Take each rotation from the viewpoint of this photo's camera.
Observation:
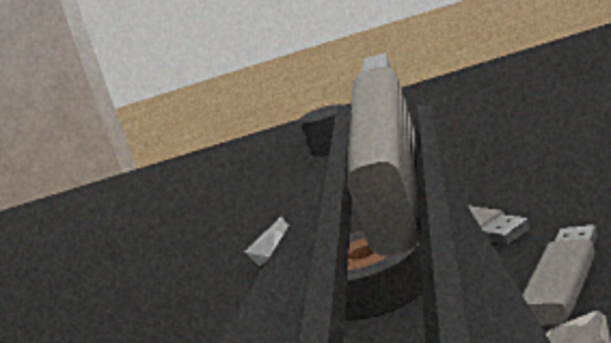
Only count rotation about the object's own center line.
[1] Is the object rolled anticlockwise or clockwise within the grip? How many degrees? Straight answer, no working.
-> anticlockwise, 17°
